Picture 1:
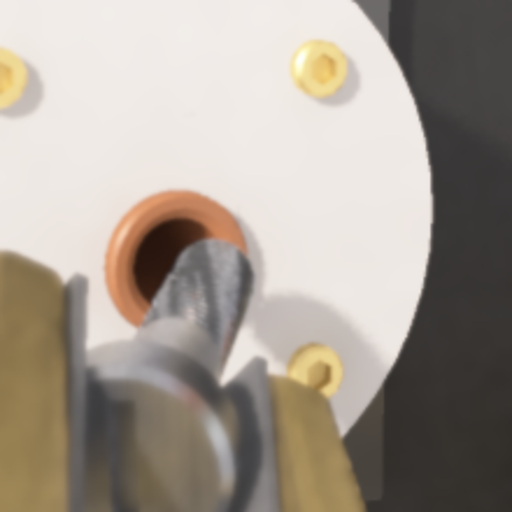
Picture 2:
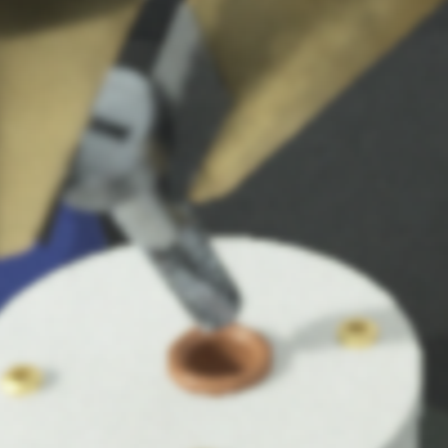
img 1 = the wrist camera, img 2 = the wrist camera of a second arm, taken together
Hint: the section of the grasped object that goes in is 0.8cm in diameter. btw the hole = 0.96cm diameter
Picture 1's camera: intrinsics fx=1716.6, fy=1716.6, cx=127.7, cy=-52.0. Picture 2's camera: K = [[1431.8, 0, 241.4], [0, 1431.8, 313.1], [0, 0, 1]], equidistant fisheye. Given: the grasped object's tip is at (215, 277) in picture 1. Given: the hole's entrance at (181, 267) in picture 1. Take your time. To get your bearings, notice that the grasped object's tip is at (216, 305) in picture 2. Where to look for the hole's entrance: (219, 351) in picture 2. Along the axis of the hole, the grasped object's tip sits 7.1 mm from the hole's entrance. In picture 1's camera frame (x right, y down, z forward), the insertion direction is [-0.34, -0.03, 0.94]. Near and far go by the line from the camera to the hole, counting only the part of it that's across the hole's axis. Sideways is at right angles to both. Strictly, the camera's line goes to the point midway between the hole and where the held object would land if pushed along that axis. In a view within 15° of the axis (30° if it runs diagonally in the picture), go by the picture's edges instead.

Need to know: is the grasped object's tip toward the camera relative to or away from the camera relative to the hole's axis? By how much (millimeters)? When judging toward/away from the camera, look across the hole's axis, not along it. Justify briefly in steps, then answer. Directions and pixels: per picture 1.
Picture 1: tip at (215, 277), hole at (181, 267)
Picture 2: tip at (216, 305), hole at (219, 351)
Let g be the gap along the axis, d the offset away from picture 1's camera, and s the offset downward in picture 1
s ≈ -0.7 mm
In picture 1 it looks 3.2 mm out along the axis: 0.42 g + 0.91 d = 3.2
In picture 2 it looks 6.1 mm out along the axis: 0.8 g + 0.2 d - 0.57 s = 6.1
Solving: g = 7.1 mm, d = 0.3 mm
=> Away, 0.3 mm
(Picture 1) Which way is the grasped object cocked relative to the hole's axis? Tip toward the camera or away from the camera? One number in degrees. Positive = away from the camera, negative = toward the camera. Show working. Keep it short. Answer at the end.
Tip at (215, 277)
30 mm back along its center line: (161, 391)
If it were straight, that would be at (363, 358)
The difference has a component of 136.8 px toward the camera
At about 11.33 px/mm, that's 136.8 / 11.33 = 12.1 mm
Its back end leans asin(12.1 / 30) = 24° that way, so its tip points away from the camera
=> 24
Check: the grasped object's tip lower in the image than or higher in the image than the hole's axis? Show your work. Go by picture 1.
Tip at (215, 277), hole at (181, 267)
Gap along the axis ≈ 7.1 mm
Pushed straight in, it lands at (187, 262)
Its miss has a component of 6.8 px up in the image
Scale that way ≈ 10.19 px/mm
Offset = 6.8 / 10.19 = 0.7 mm
=> Higher
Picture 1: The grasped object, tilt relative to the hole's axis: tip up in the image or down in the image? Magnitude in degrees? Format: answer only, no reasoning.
Up, 19°
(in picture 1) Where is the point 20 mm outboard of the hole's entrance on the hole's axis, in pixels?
(266, 314)
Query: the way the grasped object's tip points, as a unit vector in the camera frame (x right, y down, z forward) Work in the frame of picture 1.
[0.19, -0.11, 0.98]
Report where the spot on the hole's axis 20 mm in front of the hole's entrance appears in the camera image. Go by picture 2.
(211, 225)
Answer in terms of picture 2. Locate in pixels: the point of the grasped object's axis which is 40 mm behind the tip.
(108, 149)
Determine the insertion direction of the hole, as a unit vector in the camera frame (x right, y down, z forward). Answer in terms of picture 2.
[0.04, 0.81, 0.58]
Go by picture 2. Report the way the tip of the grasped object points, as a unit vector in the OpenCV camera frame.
[0.28, 0.42, 0.86]
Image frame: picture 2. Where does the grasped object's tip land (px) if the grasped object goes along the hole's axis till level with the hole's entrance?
(219, 348)
